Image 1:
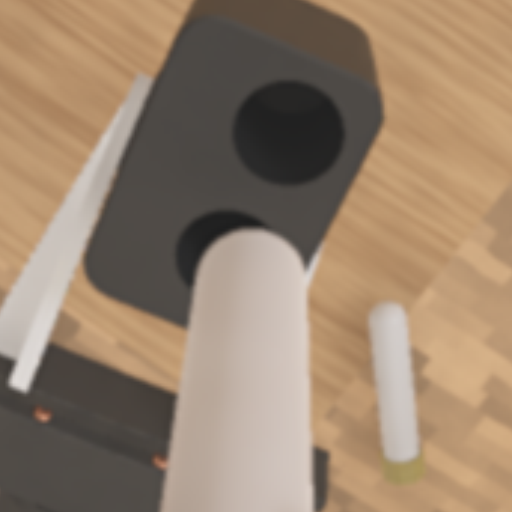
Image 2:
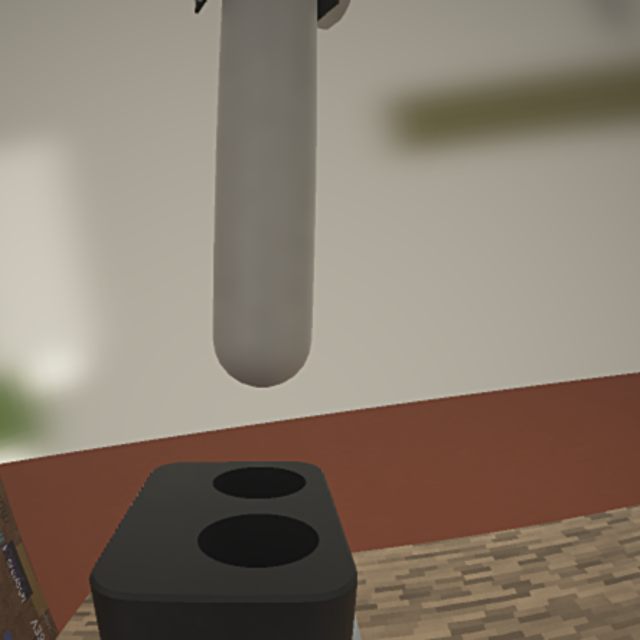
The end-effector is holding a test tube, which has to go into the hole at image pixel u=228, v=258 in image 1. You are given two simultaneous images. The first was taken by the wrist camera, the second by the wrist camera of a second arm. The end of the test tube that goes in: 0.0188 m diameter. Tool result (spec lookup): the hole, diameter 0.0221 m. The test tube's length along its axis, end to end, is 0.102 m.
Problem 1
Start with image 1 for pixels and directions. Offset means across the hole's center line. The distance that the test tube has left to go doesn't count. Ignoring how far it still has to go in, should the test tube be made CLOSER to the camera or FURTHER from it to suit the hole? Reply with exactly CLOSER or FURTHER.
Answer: FURTHER
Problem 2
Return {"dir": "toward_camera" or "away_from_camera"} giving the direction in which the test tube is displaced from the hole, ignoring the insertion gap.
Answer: {"dir": "toward_camera"}
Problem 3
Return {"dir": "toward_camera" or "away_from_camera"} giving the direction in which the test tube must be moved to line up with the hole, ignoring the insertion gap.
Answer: {"dir": "away_from_camera"}
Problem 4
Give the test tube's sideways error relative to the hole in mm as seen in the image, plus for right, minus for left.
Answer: +4.8 mm
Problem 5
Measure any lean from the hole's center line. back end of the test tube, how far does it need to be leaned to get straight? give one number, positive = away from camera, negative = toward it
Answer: -2°
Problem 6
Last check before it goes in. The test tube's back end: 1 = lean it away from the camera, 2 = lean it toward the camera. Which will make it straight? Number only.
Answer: 2
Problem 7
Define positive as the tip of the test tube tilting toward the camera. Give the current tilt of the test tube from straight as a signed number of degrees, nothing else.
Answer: 2
